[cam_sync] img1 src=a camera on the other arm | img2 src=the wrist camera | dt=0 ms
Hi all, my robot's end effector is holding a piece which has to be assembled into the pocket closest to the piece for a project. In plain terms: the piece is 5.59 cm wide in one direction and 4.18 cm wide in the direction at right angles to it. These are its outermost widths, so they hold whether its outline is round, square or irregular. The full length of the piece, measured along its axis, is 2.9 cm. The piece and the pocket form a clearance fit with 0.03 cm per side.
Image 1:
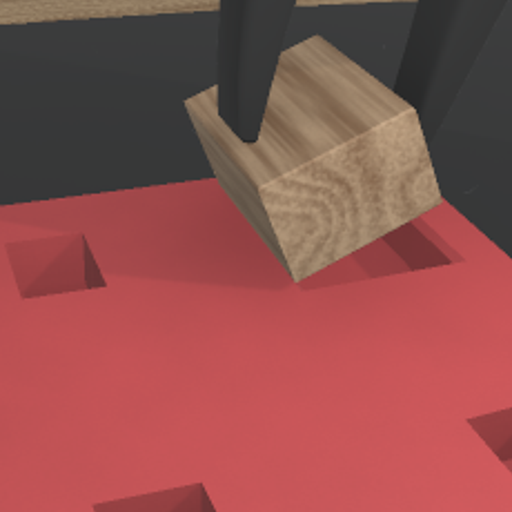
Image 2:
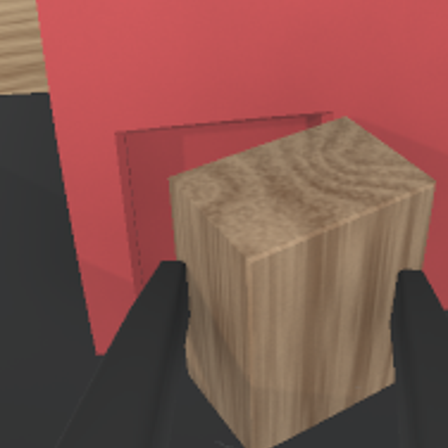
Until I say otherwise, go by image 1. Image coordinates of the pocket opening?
x=337, y=221
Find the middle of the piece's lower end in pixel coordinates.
x=324, y=194
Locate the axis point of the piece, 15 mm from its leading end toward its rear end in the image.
x=307, y=149
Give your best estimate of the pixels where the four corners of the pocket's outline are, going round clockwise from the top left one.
x=229, y=187, x=363, y=169, x=456, y=258, x=306, y=285
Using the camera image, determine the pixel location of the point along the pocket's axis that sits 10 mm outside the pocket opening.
x=339, y=188
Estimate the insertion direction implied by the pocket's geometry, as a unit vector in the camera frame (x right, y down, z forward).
[-0.05, 0.91, 0.41]
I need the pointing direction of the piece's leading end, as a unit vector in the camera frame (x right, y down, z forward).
[0.30, 0.80, 0.53]
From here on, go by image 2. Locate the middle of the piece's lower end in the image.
x=261, y=250
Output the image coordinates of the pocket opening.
x=228, y=233
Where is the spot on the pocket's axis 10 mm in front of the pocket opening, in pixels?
x=235, y=260
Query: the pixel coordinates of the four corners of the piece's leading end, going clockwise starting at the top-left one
x=170, y=177, x=341, y=118, x=330, y=304, x=189, y=369
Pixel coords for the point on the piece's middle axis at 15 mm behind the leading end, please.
x=300, y=289
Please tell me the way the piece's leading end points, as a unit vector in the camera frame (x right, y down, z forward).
[-0.54, -0.53, 0.66]
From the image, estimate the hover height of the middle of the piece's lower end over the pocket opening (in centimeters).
1.04
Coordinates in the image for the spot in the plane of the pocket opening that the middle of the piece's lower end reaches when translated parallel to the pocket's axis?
x=253, y=221
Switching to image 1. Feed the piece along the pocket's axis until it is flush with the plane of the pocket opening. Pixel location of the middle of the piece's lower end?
x=321, y=229
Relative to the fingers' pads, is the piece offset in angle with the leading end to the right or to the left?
right
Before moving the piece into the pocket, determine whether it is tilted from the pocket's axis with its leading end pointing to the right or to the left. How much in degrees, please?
19 deg right
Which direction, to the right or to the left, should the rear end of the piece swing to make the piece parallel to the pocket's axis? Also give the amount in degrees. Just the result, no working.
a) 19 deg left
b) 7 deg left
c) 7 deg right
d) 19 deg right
d
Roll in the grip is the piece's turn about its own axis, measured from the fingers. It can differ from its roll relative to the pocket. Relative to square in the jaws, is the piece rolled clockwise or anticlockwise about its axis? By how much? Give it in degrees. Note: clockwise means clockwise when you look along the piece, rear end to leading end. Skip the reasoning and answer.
1 deg anticlockwise
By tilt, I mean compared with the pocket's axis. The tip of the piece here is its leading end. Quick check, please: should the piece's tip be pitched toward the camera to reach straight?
Yes
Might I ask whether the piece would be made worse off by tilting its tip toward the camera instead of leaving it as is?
No
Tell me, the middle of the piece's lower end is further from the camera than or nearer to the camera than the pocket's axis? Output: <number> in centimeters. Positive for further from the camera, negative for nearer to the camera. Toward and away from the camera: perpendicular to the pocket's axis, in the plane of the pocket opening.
-0.49
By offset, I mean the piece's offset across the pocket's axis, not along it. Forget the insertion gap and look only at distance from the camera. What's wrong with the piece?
Too close to the camera.
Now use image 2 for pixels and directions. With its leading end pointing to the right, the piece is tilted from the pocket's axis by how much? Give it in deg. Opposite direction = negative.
-22
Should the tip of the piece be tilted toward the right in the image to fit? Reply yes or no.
yes
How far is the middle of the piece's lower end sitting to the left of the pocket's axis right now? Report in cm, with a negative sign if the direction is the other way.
-0.62
